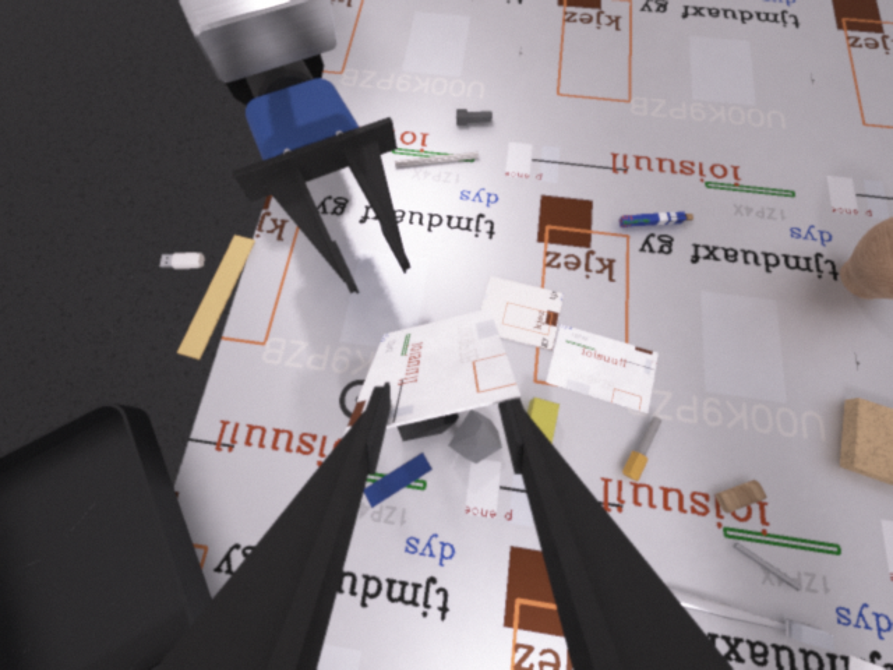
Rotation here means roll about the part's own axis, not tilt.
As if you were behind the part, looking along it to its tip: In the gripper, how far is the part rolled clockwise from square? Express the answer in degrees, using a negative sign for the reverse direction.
-15
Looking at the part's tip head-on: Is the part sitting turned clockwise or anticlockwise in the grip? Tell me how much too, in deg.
clockwise, 15°
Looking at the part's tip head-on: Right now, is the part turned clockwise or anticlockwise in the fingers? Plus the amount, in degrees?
clockwise, 15°
